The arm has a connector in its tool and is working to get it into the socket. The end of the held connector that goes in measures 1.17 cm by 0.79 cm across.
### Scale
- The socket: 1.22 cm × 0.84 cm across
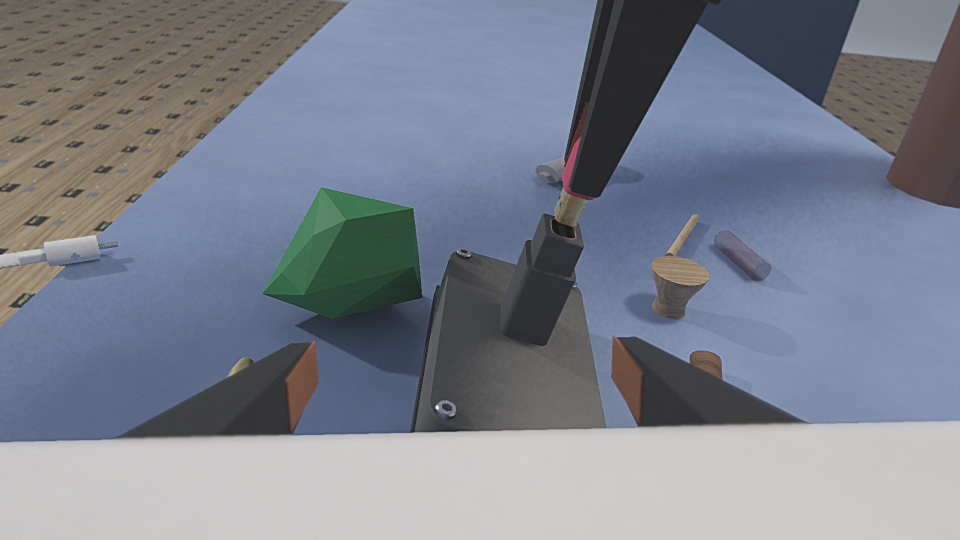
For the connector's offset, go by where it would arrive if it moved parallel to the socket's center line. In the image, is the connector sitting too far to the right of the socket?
No
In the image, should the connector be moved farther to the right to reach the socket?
Yes
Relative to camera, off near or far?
Far
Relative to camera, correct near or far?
Near
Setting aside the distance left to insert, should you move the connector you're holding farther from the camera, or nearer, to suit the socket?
Nearer
